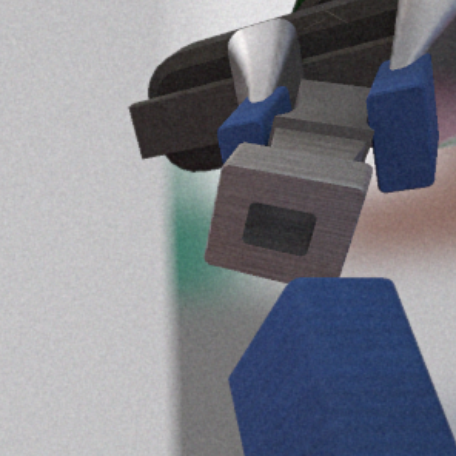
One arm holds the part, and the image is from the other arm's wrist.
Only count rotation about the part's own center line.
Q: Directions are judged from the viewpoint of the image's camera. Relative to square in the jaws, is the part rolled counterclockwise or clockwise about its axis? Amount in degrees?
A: clockwise, 22°
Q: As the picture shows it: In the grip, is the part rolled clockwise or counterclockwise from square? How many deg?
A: clockwise, 22°
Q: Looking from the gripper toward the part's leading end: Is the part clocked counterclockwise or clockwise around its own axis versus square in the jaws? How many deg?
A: counterclockwise, 22°
